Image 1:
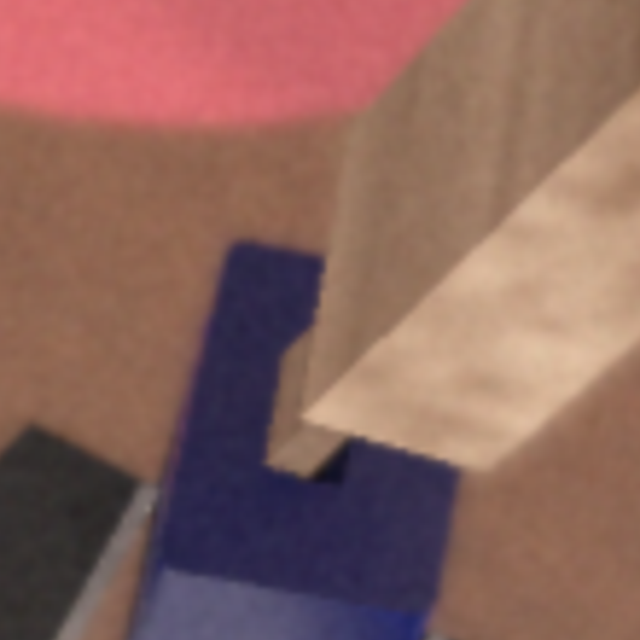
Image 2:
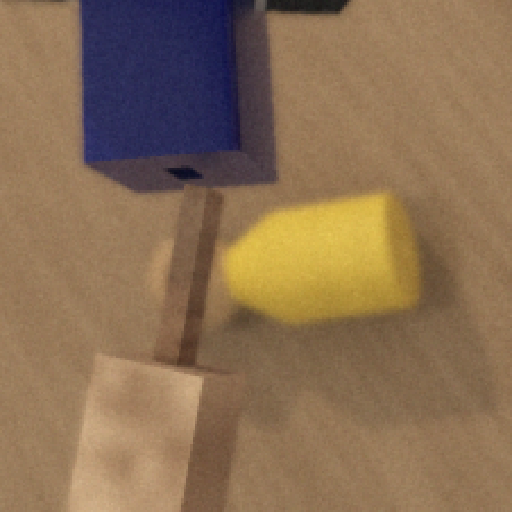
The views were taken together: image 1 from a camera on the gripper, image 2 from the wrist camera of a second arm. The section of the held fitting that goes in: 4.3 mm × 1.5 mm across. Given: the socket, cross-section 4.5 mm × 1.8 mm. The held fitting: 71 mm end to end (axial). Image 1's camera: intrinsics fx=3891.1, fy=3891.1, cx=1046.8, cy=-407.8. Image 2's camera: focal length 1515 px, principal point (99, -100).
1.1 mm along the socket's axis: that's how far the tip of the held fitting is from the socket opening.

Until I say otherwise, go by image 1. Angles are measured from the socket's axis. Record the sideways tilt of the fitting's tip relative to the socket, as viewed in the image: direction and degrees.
Left, 13°
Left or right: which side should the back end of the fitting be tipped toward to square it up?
Left
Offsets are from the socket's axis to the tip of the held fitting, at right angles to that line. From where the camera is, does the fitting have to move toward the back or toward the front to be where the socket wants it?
back
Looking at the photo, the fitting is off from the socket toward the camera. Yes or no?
Yes
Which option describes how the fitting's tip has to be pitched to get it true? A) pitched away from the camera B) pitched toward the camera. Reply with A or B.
A
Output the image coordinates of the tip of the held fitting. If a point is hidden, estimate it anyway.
(293, 416)
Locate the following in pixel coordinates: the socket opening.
(330, 422)
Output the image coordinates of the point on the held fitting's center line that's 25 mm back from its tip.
(606, 112)
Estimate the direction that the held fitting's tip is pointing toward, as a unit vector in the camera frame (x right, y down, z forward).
[-0.52, 0.52, 0.68]
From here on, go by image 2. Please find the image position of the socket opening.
(184, 173)
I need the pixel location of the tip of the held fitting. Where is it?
(205, 188)
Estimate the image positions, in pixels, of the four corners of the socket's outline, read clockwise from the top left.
(162, 168), (189, 166), (206, 178), (180, 180)
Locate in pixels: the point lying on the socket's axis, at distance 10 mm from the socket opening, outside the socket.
(192, 337)
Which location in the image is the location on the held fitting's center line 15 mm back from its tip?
(161, 435)
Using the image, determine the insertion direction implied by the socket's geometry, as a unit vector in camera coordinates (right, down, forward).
[-0.03, -0.94, 0.35]
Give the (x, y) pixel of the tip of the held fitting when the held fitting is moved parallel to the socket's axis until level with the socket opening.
(204, 170)
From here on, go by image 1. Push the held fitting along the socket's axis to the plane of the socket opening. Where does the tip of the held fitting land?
(289, 427)
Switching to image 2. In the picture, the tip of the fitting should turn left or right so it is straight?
left
